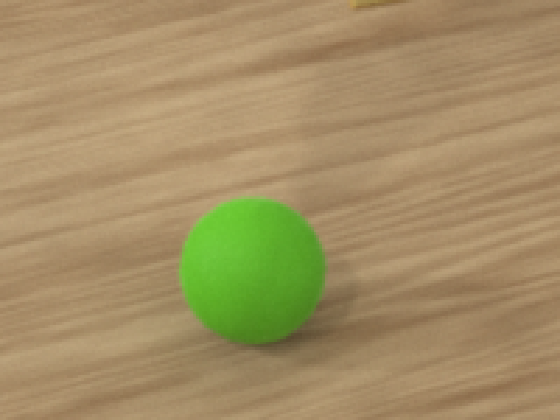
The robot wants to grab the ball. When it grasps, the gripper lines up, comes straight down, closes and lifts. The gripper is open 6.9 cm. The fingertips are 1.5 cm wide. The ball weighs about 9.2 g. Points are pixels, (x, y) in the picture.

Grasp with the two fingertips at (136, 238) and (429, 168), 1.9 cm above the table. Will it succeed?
No.
